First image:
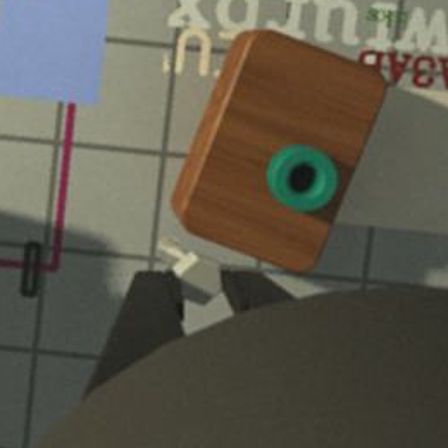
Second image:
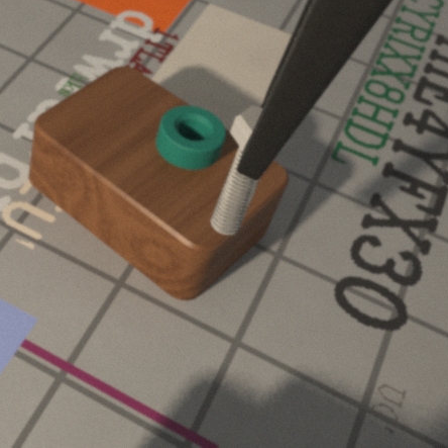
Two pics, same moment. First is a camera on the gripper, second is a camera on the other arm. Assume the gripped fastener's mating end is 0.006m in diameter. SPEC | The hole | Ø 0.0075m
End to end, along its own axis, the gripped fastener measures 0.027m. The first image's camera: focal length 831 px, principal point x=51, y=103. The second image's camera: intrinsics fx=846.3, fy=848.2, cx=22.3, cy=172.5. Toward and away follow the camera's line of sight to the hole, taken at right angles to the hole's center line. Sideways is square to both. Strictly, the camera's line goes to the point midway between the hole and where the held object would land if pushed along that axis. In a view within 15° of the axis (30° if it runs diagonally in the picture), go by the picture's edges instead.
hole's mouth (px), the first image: x=306, y=180
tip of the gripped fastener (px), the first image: x=168, y=248
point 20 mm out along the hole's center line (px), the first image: x=332, y=195
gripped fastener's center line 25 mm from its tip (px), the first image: x=198, y=279
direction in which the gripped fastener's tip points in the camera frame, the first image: [-0.11, -0.08, 0.99]
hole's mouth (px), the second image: x=193, y=127
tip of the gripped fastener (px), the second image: x=224, y=225
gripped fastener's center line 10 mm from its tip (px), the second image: x=239, y=188
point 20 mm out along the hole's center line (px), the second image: x=213, y=62
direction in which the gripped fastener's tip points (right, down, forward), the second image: [-0.13, 0.75, 0.65]
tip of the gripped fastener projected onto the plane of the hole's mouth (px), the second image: x=214, y=252
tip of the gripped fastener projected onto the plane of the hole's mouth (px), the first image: x=164, y=239

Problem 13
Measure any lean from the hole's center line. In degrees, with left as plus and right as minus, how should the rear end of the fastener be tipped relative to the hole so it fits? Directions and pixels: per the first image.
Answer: +7°

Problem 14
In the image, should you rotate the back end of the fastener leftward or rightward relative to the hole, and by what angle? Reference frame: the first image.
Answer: Leftward, 7°

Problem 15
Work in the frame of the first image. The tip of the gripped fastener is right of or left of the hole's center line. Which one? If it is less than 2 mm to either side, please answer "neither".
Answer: left

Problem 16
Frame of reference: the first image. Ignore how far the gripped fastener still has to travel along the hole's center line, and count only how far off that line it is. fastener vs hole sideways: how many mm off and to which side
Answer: 34.6 mm, left

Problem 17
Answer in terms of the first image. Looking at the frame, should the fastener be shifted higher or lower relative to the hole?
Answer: Higher

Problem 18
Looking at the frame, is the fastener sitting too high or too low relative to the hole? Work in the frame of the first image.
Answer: Too low
